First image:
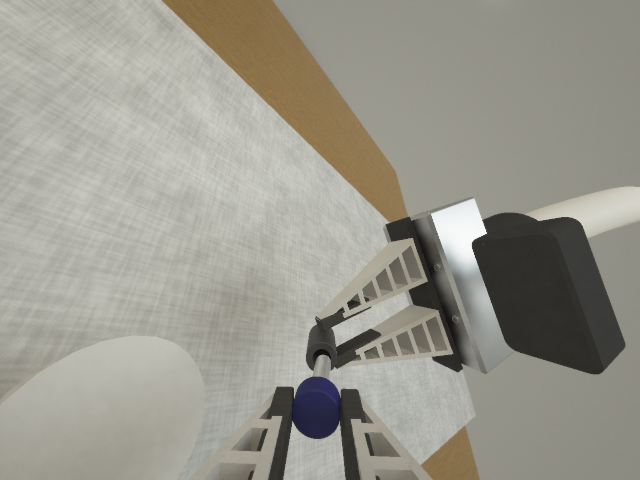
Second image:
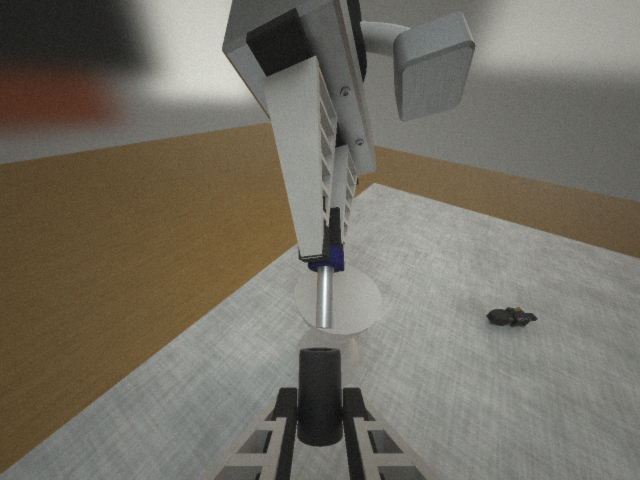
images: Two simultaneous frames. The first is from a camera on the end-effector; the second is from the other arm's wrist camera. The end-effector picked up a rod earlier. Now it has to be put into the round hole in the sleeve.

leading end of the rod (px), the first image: (323, 362)
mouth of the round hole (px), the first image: (321, 358)
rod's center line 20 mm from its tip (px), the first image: (319, 390)
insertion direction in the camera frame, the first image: [0.01, 0.01, 1.00]
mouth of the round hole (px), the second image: (319, 349)
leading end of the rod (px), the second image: (324, 327)
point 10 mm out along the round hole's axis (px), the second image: (319, 322)
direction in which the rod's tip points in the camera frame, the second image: [-0.03, 0.91, -0.42]
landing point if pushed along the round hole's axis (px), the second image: (324, 350)
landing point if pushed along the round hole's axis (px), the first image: (323, 354)

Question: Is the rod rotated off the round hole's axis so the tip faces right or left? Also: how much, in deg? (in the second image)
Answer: 2° left

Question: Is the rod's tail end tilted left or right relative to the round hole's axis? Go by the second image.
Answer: right

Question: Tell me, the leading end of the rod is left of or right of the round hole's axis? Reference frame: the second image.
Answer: right

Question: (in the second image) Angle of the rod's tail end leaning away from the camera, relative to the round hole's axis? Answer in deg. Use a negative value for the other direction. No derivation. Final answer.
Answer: 5

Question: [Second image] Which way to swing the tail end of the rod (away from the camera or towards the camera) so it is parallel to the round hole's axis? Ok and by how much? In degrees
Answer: 5° towards

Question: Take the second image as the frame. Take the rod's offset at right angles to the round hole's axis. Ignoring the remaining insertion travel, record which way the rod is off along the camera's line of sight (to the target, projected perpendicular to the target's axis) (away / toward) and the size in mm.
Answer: Toward, 1 mm

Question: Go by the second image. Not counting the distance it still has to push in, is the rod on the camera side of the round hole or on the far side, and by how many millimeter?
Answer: On the camera side, 1 mm.
